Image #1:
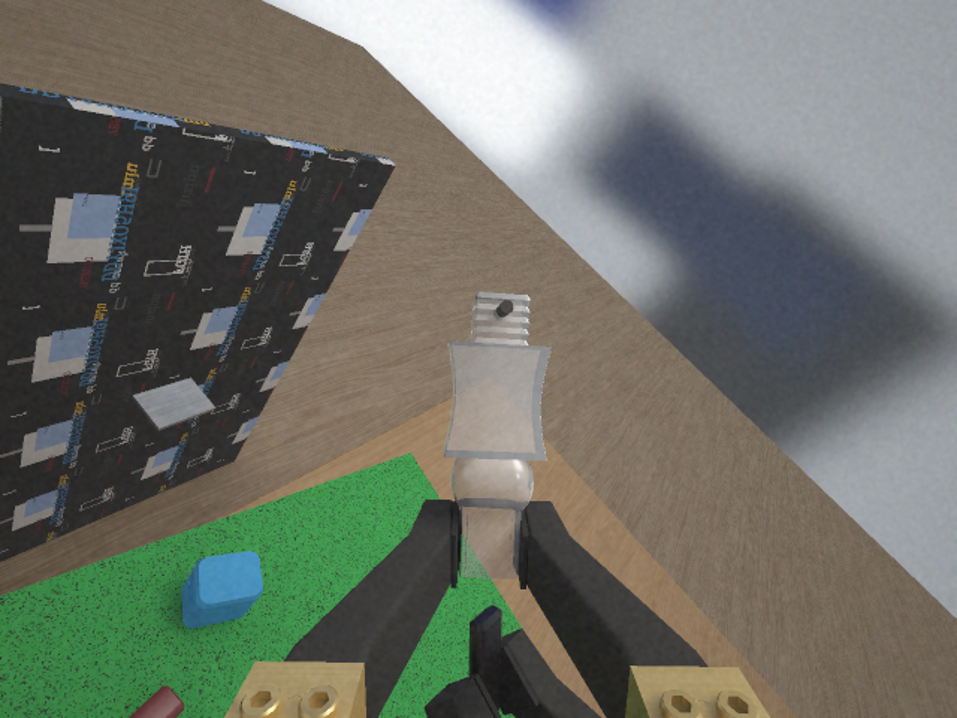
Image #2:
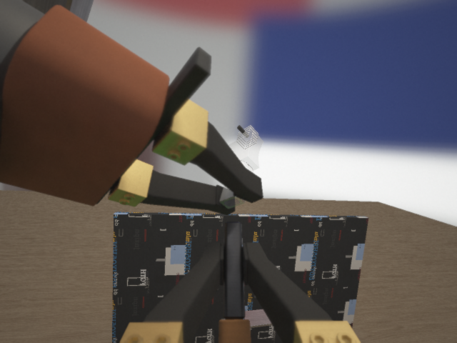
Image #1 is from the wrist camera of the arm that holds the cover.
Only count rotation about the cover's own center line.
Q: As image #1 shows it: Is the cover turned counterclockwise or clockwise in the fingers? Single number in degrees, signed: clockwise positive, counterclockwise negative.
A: -6

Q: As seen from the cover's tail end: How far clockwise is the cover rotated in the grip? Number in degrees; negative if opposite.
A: -6

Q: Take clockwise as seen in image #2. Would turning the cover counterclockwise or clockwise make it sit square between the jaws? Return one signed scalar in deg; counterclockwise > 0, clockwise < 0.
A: +6
